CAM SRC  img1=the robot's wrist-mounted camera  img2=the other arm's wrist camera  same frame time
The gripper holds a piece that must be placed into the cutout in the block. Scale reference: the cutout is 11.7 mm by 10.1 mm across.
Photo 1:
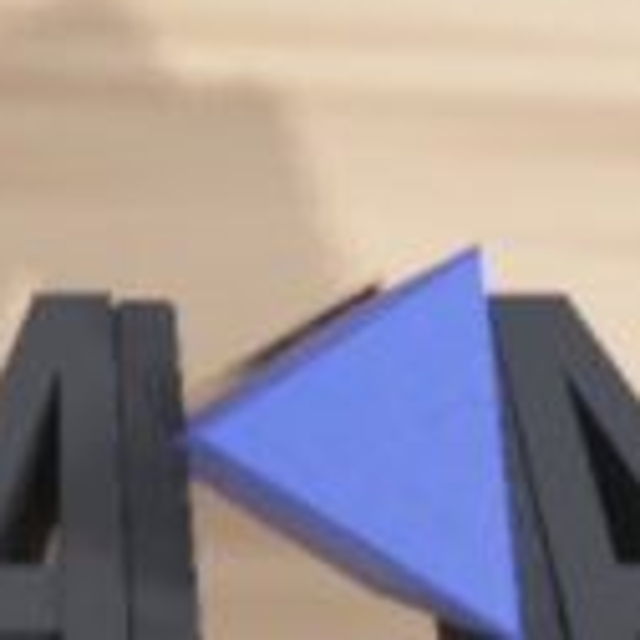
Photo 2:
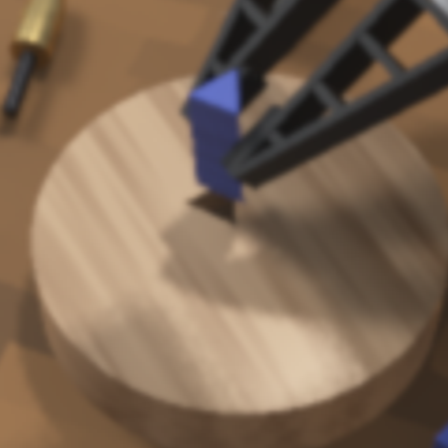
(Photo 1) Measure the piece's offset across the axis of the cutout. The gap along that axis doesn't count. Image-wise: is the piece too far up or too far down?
Too far down
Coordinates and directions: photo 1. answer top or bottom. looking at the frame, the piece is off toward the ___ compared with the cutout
bottom
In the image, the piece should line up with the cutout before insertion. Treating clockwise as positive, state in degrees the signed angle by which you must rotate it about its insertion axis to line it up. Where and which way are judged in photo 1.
+2°
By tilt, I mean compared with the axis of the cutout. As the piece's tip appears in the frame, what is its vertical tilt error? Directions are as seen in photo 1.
Tip tilted down
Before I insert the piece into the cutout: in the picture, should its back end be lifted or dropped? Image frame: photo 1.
Dropped
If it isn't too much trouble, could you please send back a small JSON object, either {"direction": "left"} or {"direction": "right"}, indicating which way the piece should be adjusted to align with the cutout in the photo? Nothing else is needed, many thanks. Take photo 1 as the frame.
{"direction": "right"}
